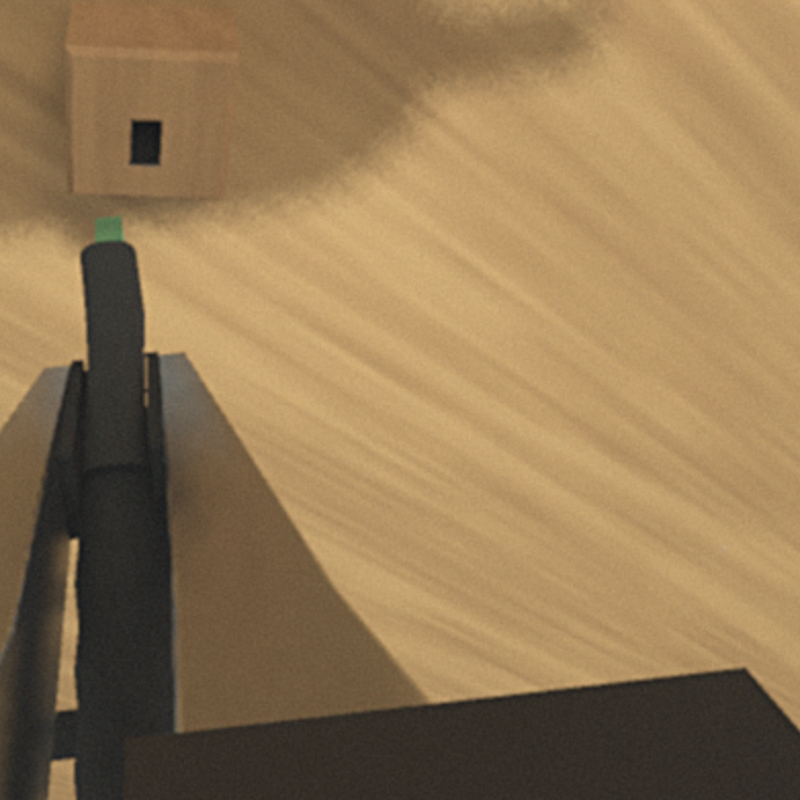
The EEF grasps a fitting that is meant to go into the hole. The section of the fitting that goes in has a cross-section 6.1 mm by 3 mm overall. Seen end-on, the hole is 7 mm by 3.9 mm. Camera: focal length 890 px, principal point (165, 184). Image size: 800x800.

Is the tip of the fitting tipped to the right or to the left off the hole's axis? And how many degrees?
left, 4°
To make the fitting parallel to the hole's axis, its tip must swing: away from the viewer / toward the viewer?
away
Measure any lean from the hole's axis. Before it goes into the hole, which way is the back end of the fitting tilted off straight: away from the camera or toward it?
The back end is tilted 4° away from the camera.
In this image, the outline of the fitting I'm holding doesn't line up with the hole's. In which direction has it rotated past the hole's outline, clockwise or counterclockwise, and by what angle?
Counterclockwise, 8°.
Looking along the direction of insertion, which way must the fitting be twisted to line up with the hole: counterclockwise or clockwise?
clockwise
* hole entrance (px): (145, 143)
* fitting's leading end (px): (111, 236)
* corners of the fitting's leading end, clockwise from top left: (94, 217), (121, 214), (127, 254), (101, 256)
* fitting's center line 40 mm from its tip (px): (126, 580)
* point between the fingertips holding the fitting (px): (119, 390)
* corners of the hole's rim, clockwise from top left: (132, 120), (161, 121), (159, 165), (130, 164)
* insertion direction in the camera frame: [-0.01, -0.58, 0.81]
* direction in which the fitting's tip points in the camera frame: [-0.08, -0.64, 0.77]
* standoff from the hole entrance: 19.7 mm
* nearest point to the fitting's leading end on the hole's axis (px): (143, 238)
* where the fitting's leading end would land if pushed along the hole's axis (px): (117, 141)
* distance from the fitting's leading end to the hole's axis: 3.7 mm
